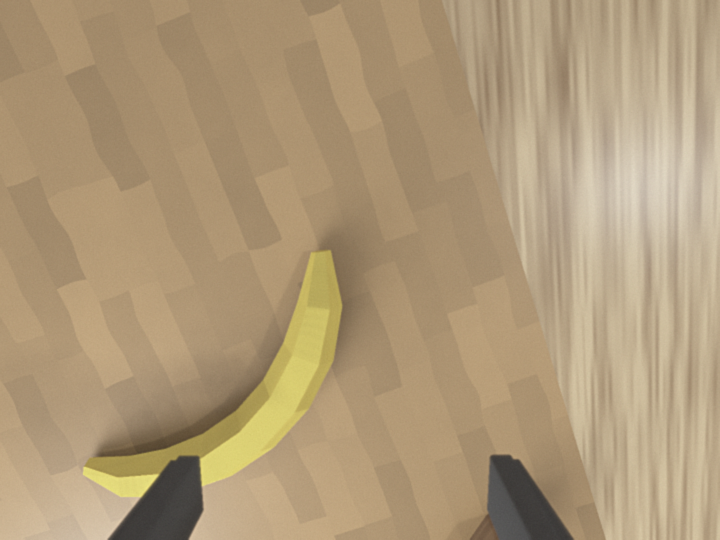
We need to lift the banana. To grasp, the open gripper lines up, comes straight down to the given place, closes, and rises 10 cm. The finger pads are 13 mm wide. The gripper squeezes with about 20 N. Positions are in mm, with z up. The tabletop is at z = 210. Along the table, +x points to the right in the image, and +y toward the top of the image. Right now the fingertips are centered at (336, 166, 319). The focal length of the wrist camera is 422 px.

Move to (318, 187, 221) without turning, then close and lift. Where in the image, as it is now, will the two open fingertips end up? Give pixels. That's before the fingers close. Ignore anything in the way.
(237, 303) and (388, 303)

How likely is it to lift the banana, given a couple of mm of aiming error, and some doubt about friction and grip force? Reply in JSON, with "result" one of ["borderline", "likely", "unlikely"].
{"result": "borderline"}

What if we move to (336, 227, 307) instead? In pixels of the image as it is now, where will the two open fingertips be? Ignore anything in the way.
(204, 232) and (485, 231)

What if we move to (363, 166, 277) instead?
(325, 402) and (529, 402)

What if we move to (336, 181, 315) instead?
(204, 417) and (486, 417)

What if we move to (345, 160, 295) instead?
(259, 448) and (491, 448)
